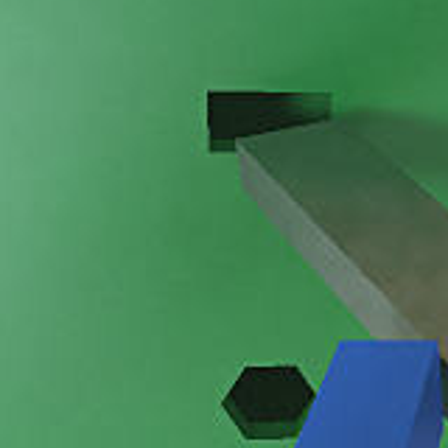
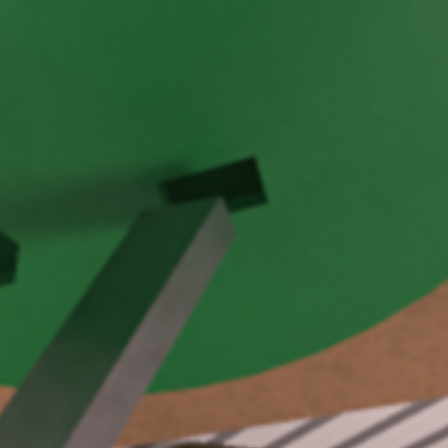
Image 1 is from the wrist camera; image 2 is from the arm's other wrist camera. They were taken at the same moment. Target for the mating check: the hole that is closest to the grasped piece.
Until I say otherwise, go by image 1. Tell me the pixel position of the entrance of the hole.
[269, 122]
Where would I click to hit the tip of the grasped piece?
[292, 152]
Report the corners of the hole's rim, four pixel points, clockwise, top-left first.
[207, 90], [331, 92], [330, 153], [208, 152]
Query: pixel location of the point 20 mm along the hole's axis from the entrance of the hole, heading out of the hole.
[263, 182]
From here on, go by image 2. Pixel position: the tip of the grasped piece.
[188, 221]
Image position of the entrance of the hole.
[212, 193]
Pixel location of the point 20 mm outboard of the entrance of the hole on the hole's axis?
[206, 262]
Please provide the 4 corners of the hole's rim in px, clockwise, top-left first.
[156, 183], [255, 155], [269, 203], [172, 228]
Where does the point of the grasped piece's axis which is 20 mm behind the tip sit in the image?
[133, 308]
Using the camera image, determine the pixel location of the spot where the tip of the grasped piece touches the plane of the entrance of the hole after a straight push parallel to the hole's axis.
[192, 194]
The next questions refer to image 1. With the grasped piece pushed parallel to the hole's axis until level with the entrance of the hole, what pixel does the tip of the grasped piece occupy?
[293, 128]
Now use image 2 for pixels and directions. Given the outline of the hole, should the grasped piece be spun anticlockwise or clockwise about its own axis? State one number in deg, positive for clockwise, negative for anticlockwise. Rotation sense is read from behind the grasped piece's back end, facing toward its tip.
+6
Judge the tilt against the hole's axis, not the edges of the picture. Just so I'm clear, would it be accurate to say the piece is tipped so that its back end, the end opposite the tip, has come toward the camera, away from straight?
No
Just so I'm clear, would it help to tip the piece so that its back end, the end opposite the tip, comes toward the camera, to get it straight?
Yes
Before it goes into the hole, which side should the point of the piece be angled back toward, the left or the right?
It should be angled back toward the left.
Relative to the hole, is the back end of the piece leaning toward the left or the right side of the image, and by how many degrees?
Toward the left side, 18 degrees
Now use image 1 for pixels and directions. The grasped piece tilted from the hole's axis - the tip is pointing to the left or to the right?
left
